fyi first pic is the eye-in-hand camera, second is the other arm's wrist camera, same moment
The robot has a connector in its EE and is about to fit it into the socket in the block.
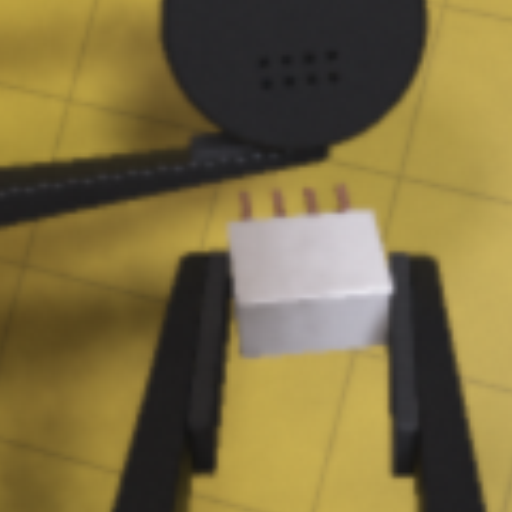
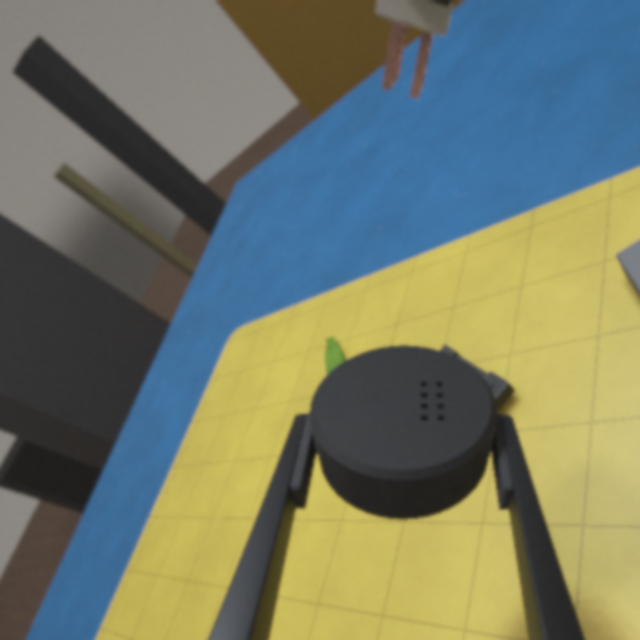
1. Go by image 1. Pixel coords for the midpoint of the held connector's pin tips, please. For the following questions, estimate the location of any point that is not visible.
[292, 204]
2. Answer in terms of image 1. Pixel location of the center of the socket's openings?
[299, 71]
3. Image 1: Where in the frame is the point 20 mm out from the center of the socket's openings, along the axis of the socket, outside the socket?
[300, 120]
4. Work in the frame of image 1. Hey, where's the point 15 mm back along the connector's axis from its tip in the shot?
[310, 298]
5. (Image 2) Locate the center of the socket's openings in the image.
[432, 400]
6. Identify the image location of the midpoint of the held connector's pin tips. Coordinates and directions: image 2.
[403, 86]
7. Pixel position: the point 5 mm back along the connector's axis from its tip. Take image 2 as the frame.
[412, 38]
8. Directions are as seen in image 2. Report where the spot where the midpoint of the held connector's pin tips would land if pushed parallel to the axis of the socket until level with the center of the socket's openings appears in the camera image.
[407, 401]
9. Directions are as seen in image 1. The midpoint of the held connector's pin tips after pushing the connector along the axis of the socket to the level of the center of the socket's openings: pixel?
[292, 36]
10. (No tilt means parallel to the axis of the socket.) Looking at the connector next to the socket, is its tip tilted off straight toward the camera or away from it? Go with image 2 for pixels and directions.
Its tip is tilted off toward the camera.
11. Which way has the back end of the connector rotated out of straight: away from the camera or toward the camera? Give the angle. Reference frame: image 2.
Away from the camera, 6°
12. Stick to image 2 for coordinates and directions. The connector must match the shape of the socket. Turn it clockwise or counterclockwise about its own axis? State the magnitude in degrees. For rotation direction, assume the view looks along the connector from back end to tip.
counterclockwise, 4 degrees
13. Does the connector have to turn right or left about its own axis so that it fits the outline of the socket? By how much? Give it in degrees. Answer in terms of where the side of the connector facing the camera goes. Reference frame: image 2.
right, 4 degrees
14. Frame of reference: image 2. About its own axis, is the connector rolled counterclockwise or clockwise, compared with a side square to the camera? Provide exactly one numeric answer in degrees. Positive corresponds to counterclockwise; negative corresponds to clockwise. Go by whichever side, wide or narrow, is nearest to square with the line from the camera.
-3
